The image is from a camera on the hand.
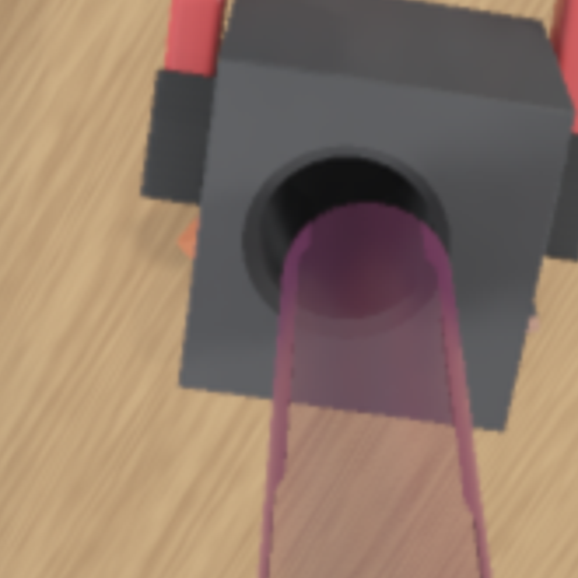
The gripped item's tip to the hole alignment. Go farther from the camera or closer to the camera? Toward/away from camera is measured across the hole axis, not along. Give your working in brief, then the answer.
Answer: Tip at [367, 279], hole at [346, 245]
Gap along the axis ≈ 7.7 mm
Pushed straight in, it lands at [366, 256]
Its miss has a component of 11.1 px farther from the camera
Scale that way ≈ 7.09 px/mm
Offset = 11.1 / 7.09 = 1.6 mm
Answer: closer
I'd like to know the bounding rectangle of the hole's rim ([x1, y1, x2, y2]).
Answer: [257, 160, 435, 325]
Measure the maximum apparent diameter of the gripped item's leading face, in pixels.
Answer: 151
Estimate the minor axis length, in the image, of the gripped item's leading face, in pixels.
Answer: 138
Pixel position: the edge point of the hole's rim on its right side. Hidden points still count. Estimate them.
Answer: [435, 245]
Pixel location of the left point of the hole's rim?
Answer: [257, 245]
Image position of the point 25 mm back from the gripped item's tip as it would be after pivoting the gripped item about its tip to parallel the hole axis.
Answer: [368, 366]
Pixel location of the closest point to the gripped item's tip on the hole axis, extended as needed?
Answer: [346, 268]
